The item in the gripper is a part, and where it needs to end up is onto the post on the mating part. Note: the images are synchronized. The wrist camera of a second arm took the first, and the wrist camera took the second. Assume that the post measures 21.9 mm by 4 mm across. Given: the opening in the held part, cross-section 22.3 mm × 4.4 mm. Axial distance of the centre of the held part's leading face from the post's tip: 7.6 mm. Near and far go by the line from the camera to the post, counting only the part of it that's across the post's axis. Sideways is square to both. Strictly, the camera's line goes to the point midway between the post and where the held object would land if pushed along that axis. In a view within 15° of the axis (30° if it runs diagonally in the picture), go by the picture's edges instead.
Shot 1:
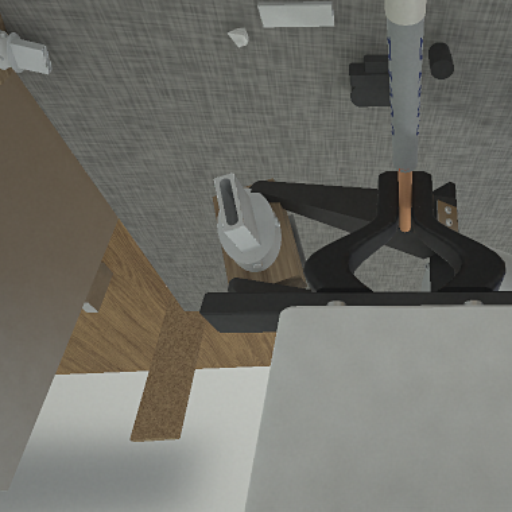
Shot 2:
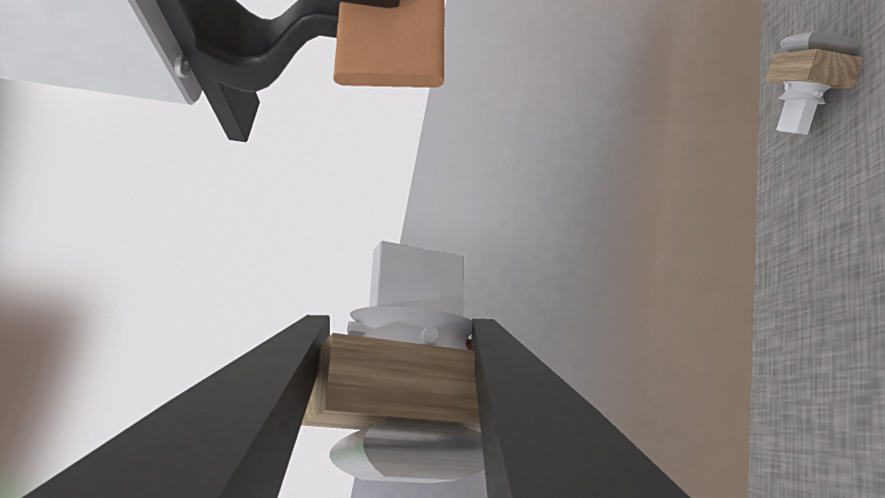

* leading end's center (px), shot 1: [228, 201]
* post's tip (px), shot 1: [405, 205]
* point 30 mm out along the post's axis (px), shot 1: [405, 236]
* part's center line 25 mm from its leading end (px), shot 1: [249, 227]
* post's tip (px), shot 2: [388, 80]
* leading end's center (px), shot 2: [418, 252]
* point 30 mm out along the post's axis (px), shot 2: [381, 217]
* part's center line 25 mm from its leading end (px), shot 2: [415, 335]
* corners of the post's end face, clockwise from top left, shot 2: [332, 72], [443, 74], [442, 88], [335, 85]
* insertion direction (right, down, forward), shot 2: [0.01, -0.92, 0.39]
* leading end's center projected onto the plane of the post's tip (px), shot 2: [419, 229]
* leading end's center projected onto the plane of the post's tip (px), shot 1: [221, 192]
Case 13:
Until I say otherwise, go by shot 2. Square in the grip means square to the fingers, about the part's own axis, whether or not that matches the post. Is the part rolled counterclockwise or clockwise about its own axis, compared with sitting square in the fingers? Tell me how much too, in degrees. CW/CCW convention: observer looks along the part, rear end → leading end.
21° clockwise
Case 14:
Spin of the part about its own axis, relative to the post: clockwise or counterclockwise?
clockwise
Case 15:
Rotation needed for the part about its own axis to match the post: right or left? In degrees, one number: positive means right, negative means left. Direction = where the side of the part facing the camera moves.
-21
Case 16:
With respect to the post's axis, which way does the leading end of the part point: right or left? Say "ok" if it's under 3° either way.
ok
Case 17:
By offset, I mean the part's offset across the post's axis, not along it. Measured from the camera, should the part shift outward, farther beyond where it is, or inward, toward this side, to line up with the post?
Inward
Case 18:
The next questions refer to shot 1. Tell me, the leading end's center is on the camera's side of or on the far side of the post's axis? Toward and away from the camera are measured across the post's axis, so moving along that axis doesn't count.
far side
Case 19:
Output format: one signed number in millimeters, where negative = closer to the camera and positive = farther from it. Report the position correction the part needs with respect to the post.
-34.3
